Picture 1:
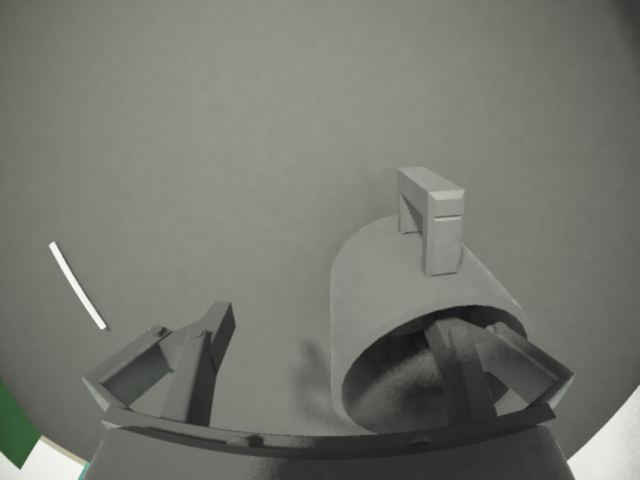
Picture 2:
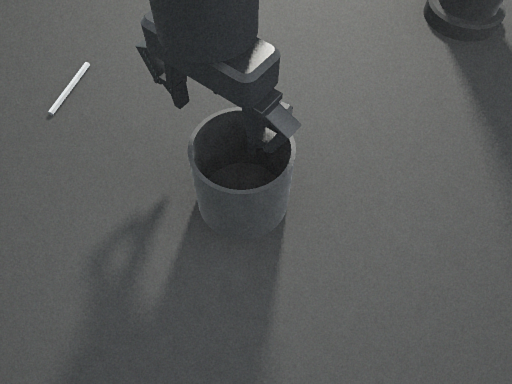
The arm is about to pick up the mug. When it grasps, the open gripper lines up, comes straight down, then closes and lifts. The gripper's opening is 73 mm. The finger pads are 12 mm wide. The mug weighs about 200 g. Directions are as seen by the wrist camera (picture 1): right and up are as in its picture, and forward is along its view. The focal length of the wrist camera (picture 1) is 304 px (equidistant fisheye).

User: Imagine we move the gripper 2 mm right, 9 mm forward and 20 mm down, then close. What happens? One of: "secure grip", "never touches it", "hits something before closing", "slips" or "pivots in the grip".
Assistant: secure grip

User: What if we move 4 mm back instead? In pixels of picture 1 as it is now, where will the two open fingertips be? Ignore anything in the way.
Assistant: [230, 317] and [426, 315]

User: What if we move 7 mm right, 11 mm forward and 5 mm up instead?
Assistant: [257, 296] and [431, 294]

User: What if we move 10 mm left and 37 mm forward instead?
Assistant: [234, 296] and [380, 297]

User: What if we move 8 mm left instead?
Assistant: [214, 313] and [404, 314]
